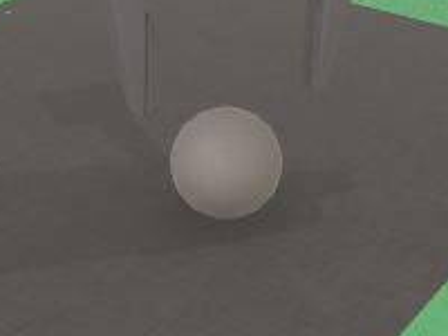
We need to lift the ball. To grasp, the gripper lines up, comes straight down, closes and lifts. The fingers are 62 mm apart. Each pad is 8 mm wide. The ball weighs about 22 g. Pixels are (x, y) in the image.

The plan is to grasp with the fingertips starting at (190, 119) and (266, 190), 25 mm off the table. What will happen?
It's held firmly, and lifts cleanly.
